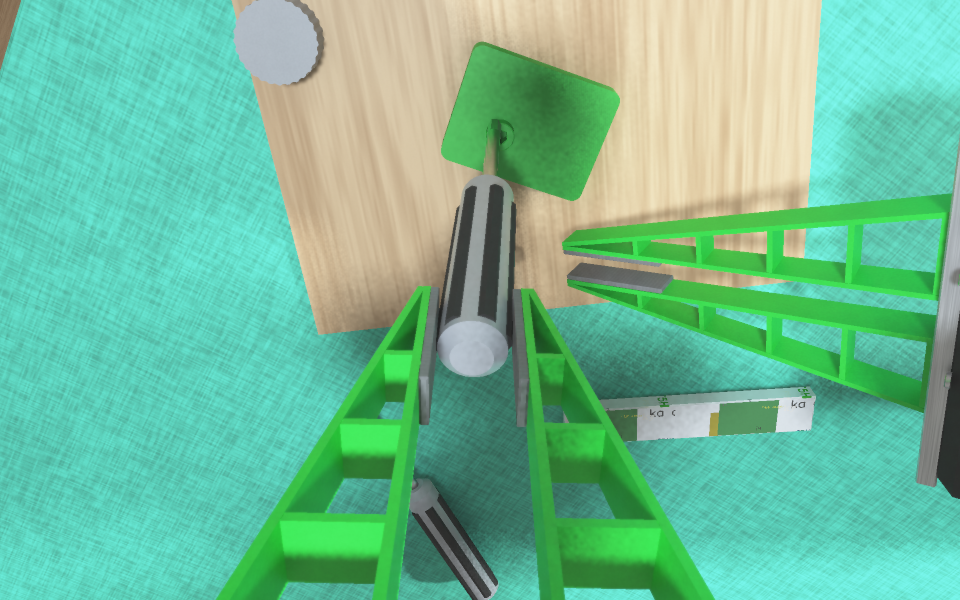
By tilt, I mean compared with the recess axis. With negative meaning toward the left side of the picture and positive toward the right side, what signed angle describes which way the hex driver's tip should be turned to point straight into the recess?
-3°

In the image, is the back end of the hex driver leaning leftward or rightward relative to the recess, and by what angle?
Leftward, 3°

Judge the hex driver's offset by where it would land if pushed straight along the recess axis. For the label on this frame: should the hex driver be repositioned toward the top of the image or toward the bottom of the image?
Bottom

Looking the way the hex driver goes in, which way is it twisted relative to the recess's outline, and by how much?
Counterclockwise, 18°

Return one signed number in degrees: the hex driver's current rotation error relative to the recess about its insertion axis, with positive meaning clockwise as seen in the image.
-18

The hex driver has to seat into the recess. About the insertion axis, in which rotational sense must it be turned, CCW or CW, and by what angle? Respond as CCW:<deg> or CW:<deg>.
CW:18

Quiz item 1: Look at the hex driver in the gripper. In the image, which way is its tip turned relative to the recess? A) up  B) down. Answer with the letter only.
A

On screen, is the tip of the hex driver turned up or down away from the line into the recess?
up

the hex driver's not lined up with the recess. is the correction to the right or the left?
to the right

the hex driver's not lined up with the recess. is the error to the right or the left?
to the left
